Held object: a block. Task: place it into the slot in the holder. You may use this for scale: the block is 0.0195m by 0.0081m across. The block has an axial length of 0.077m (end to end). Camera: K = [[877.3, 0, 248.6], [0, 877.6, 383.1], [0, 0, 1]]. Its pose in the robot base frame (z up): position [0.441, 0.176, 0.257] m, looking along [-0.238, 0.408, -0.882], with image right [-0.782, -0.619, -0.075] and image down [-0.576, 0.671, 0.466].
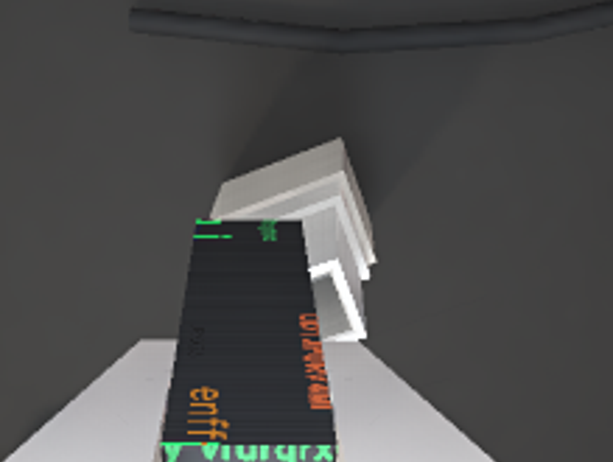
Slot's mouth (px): (284, 321)
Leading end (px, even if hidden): (249, 239)
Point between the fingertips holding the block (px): (249, 360)
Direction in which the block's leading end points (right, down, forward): [0.00, -0.49, 0.87]
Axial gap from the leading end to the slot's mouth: 10 mm
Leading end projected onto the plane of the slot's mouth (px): (252, 224)
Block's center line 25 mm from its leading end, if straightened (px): (237, 289)
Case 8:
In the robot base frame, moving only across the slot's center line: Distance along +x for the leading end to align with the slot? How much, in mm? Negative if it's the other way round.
-18
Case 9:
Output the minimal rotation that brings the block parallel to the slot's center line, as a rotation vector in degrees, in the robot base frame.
[-1, 4, 0]
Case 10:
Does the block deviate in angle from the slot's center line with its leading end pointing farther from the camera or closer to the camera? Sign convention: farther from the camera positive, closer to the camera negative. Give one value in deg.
-1
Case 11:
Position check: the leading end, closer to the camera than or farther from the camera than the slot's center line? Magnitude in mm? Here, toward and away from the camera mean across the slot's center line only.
20 mm closer
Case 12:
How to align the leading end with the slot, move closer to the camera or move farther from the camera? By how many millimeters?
20 mm farther
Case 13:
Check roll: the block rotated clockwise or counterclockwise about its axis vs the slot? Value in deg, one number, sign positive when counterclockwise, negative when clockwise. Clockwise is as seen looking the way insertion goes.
-22
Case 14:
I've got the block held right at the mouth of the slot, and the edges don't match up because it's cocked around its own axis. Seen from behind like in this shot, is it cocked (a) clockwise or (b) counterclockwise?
a
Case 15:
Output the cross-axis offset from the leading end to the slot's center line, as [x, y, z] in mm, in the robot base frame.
[-18.2, 12.2, 0.0]
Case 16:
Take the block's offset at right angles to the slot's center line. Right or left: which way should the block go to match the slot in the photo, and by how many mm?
Right, 9 mm
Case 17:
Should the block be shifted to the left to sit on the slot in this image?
No
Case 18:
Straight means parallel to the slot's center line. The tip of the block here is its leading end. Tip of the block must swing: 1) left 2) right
2
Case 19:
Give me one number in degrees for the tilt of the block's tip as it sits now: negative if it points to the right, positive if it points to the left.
+4°
